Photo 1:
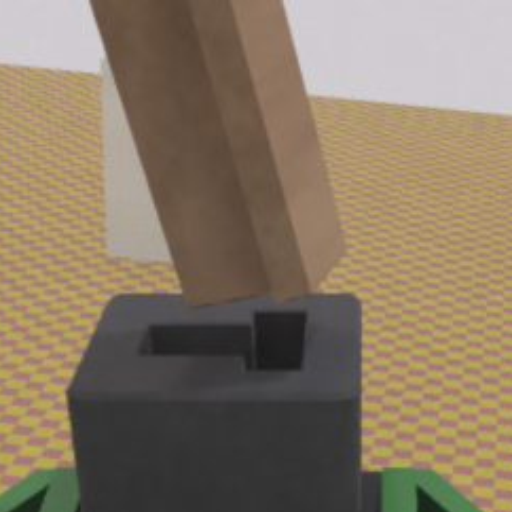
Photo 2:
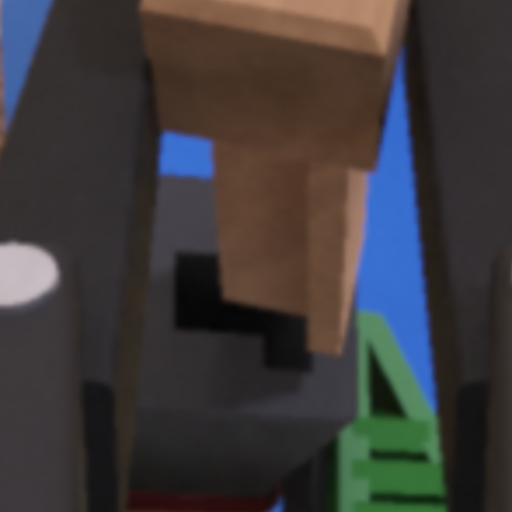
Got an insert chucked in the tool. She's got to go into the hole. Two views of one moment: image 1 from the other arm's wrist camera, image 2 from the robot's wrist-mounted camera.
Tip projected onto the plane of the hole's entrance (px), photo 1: (266, 337)
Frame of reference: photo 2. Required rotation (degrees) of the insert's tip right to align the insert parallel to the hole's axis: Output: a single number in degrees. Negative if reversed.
-14
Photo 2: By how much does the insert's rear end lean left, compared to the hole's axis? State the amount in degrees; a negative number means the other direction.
+14
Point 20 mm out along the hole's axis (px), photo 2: (306, 219)
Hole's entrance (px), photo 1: (223, 338)
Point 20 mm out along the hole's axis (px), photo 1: (205, 28)
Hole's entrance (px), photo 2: (243, 295)
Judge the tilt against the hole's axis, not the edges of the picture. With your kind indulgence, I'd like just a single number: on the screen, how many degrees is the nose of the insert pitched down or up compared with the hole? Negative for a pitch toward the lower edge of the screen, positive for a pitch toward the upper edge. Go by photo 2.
-4°
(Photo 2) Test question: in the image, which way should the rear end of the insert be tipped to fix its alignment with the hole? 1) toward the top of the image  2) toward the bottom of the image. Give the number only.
2
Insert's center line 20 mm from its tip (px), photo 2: (289, 182)
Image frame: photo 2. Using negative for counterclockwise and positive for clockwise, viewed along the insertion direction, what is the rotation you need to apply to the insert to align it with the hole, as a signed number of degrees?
-13°
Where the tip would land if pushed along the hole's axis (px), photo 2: (279, 296)
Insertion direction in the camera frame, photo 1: [0.00, 0.84, 0.54]
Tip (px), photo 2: (290, 283)
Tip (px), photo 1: (264, 286)
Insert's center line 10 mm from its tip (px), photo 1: (220, 137)
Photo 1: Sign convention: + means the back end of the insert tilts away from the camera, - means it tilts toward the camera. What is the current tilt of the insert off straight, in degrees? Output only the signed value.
+6
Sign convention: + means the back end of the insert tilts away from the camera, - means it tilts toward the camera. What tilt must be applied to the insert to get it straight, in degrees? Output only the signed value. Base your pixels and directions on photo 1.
-6
